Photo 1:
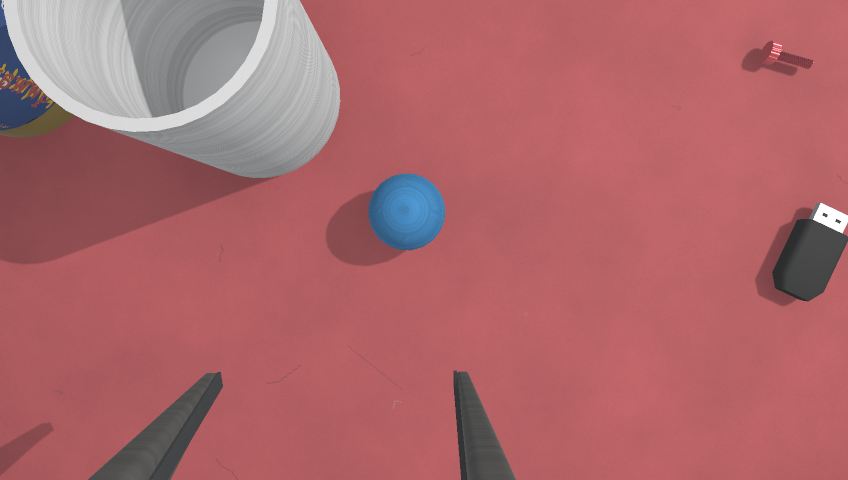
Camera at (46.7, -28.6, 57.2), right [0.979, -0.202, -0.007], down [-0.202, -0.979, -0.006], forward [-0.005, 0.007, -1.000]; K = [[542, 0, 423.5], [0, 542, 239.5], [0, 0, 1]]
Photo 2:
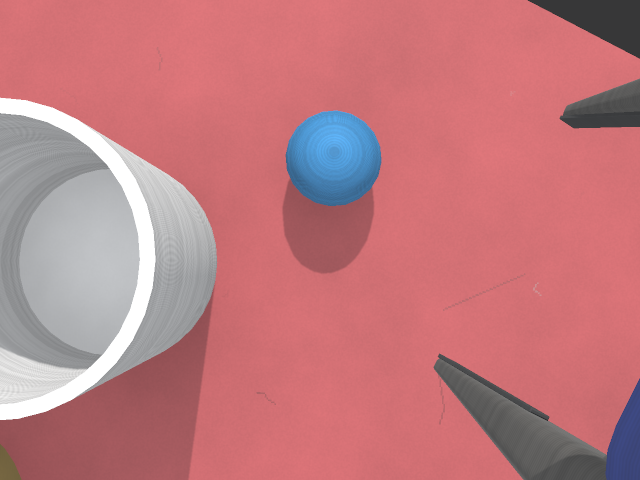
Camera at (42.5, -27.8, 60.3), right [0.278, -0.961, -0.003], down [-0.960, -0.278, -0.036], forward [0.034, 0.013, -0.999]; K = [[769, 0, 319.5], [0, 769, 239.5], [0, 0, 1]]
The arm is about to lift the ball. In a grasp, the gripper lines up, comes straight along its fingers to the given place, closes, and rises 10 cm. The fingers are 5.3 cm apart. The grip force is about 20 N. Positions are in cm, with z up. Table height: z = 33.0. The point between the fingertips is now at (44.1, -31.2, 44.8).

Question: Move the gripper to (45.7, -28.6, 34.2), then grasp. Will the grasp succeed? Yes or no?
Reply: No
